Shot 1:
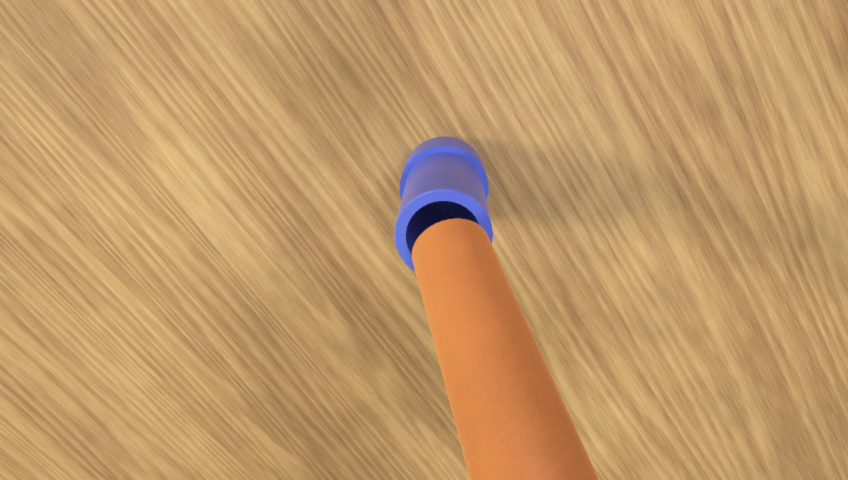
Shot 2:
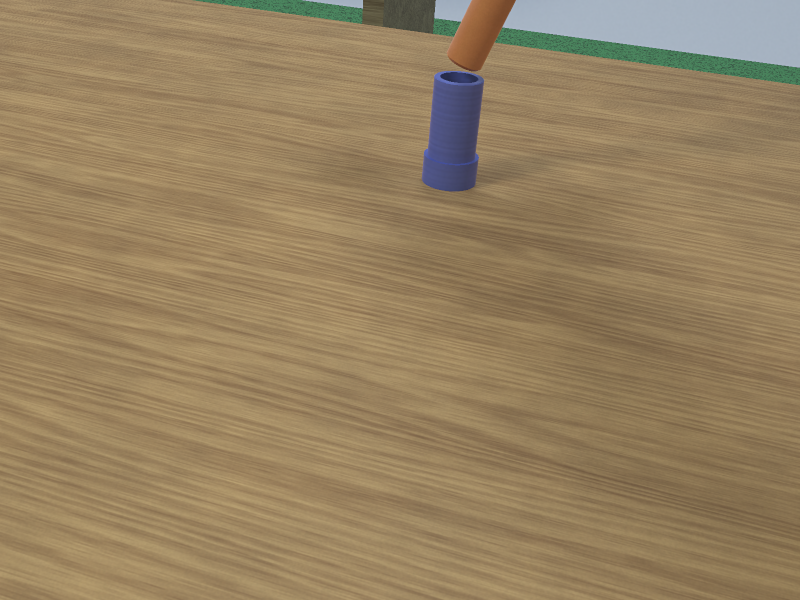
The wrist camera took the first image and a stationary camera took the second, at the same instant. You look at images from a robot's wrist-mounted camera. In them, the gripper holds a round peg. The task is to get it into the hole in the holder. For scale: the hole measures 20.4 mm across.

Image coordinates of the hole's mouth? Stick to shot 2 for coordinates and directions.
(459, 77)
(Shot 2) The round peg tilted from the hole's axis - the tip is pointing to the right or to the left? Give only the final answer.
left
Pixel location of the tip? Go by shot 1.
(449, 246)
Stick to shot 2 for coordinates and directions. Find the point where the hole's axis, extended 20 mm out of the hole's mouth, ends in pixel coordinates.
(463, 39)
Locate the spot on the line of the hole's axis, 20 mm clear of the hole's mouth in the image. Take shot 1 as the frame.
(443, 268)
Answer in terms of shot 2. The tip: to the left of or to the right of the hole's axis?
right
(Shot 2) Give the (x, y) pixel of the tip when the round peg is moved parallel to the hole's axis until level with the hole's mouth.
(461, 77)
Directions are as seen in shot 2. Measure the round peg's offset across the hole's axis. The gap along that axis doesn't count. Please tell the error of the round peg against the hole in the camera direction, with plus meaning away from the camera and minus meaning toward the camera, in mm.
+1.3 mm
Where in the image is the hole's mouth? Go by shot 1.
(443, 236)
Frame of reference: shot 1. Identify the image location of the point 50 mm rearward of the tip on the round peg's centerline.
(509, 415)
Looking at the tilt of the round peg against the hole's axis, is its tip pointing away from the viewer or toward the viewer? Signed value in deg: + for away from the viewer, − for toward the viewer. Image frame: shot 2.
3
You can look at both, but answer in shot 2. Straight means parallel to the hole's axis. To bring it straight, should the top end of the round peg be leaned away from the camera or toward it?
Lean it 3 degrees away from the camera.
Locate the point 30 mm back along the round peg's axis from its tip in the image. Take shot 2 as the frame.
(488, 10)
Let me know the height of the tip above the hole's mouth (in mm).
7.4 mm
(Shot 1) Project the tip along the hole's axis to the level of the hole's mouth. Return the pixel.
(449, 236)
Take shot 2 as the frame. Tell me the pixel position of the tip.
(462, 63)
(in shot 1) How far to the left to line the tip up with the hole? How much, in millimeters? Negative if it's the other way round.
1.6
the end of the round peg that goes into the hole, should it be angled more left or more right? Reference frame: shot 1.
right
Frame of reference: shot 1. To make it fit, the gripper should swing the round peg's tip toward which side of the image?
Right
